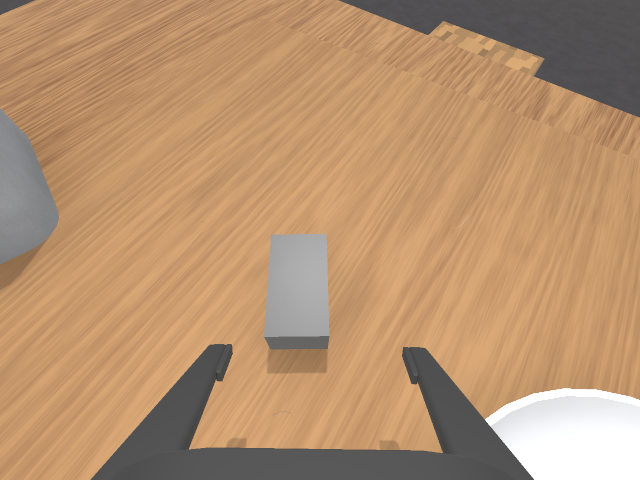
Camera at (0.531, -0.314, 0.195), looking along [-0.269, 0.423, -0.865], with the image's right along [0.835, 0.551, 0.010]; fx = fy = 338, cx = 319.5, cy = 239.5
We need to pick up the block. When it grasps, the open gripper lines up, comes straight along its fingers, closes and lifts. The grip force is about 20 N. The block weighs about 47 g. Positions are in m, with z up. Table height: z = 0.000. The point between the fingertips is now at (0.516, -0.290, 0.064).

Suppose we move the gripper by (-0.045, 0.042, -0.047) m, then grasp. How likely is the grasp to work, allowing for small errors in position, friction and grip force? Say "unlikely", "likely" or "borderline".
likely

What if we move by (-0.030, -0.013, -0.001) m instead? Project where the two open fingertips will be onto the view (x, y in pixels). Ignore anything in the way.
(151, 333) and (316, 336)

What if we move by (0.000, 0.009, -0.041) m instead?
(261, 351) and (391, 353)

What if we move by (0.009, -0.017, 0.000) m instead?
(220, 404) and (403, 407)

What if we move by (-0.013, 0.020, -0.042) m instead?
(256, 318) and (379, 320)

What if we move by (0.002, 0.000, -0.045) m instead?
(255, 370) and (385, 372)

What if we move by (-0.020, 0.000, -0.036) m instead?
(217, 341) and (348, 343)

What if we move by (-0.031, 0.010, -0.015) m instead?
(202, 297) and (344, 300)

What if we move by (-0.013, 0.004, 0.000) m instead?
(214, 322) and (377, 324)
